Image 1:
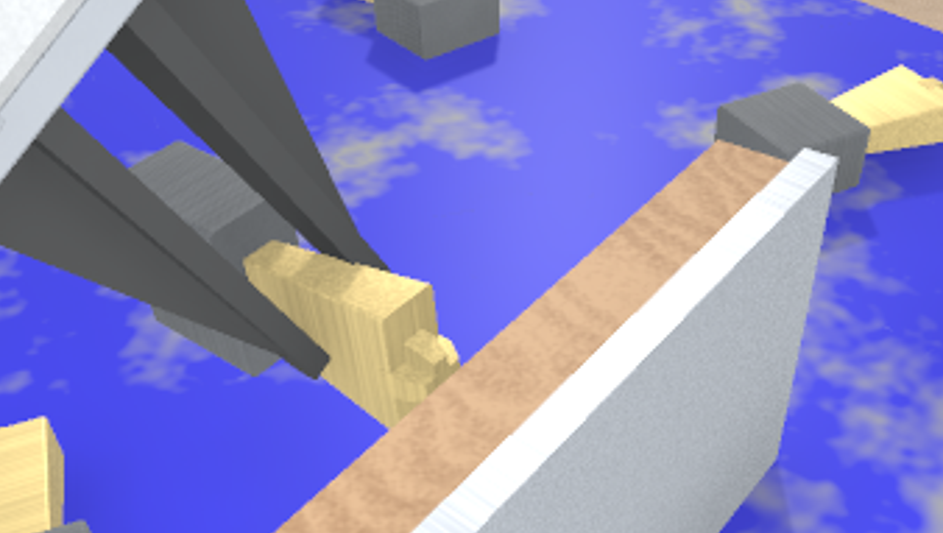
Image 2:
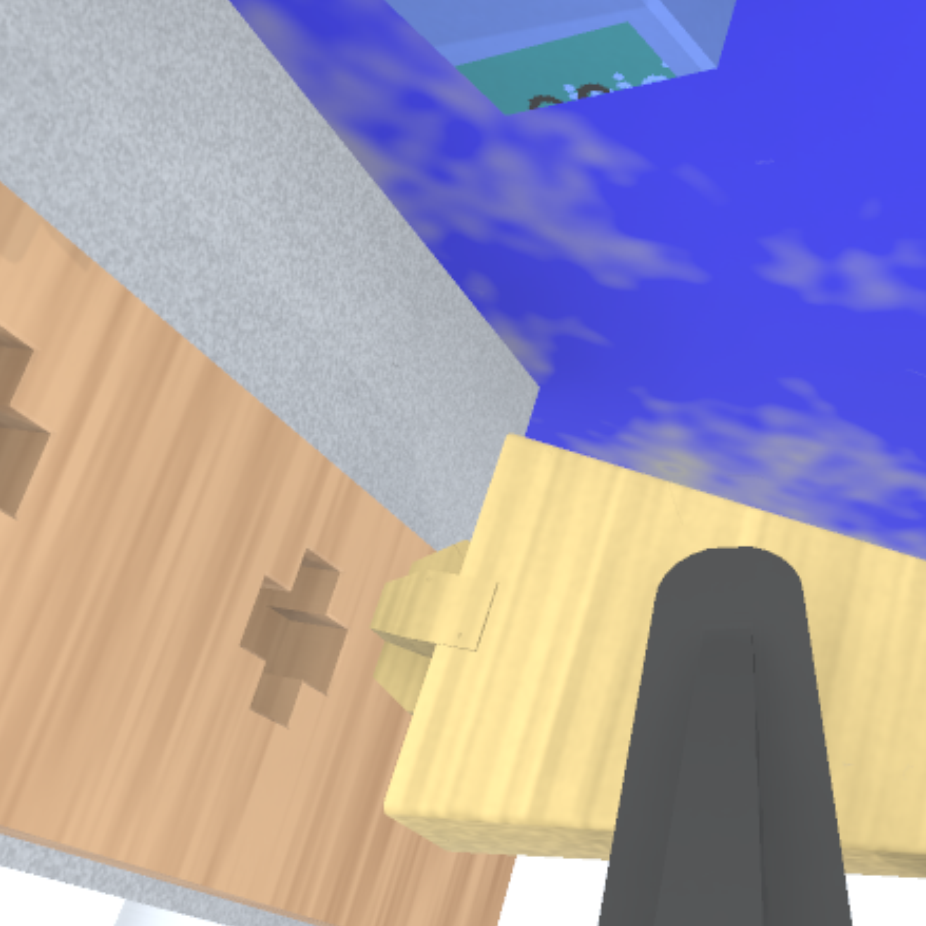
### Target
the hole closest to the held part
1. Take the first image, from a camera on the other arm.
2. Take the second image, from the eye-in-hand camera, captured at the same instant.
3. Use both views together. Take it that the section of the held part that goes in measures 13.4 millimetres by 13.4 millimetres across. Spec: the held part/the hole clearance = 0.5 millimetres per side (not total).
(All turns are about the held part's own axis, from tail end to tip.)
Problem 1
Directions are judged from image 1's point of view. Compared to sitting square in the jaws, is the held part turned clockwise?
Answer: yes
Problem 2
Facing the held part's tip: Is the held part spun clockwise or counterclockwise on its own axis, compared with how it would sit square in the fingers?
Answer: clockwise
